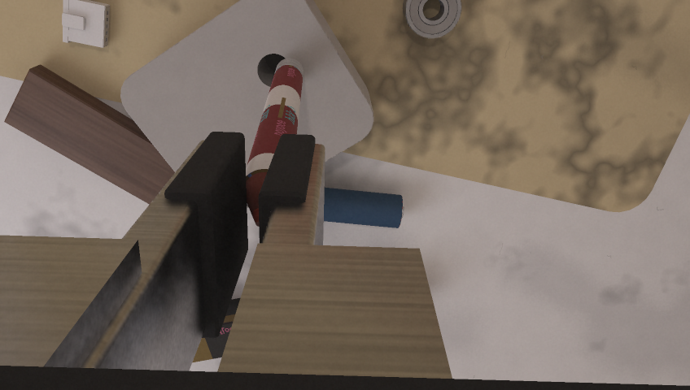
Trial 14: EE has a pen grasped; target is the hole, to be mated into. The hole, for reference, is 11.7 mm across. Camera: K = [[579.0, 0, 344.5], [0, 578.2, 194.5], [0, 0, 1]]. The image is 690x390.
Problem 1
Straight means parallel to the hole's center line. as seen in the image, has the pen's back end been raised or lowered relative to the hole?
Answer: it's been lowered.

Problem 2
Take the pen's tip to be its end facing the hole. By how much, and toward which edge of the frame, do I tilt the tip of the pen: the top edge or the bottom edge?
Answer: 2° toward the bottom edge

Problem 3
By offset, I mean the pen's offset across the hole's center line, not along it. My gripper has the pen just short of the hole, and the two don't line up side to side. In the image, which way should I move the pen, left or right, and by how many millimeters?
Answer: Left, 5.3 mm

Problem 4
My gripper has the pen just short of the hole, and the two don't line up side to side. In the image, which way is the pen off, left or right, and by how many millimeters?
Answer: Right, 5.3 mm
